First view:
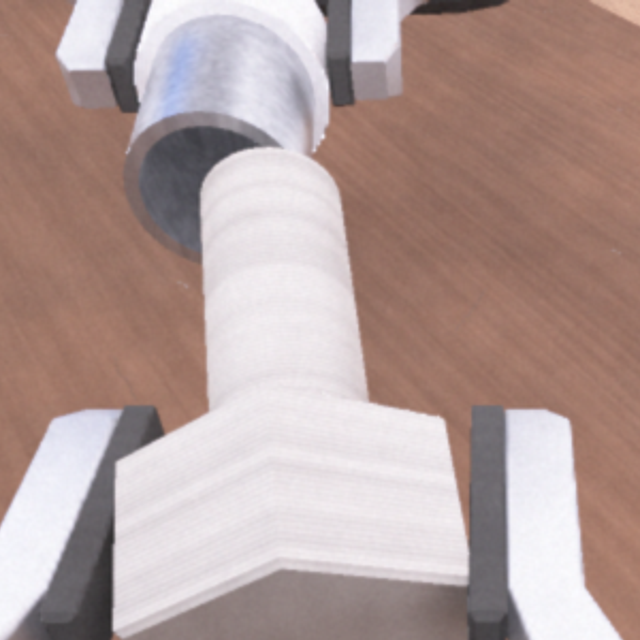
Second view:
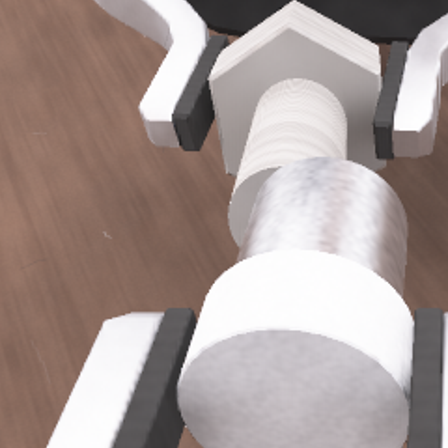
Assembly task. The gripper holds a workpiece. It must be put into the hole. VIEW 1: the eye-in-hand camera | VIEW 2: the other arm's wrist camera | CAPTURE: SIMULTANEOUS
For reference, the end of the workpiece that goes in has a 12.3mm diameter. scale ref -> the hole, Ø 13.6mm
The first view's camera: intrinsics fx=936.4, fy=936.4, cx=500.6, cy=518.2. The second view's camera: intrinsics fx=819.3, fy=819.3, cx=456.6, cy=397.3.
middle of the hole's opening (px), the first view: (218, 196)
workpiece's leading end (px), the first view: (271, 204)
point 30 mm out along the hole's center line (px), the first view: (176, 442)
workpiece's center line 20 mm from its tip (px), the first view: (287, 379)
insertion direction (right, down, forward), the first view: [-0.08, -0.79, 0.60]
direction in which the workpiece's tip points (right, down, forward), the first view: [-0.18, -0.86, 0.47]
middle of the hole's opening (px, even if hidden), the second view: (331, 226)
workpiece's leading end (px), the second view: (287, 221)
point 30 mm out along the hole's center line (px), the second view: (355, 95)
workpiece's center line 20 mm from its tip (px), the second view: (297, 152)
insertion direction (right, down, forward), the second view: [0.00, 0.72, -0.70]
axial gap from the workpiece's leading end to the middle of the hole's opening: 1.2 mm
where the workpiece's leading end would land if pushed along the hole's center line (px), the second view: (285, 228)
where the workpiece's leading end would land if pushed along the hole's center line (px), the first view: (272, 196)
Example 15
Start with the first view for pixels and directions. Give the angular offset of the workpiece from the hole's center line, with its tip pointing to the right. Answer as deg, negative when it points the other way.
-8
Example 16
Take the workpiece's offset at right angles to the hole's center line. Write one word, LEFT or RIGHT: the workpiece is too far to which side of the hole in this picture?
RIGHT
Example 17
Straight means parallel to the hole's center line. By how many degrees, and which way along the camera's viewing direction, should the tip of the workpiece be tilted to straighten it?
6° away from the camera
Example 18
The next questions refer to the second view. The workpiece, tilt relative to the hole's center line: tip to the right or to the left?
right
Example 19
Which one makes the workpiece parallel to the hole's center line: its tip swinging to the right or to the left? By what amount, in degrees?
3° left
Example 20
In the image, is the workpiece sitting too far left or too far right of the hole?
Left
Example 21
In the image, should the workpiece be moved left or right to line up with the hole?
Right
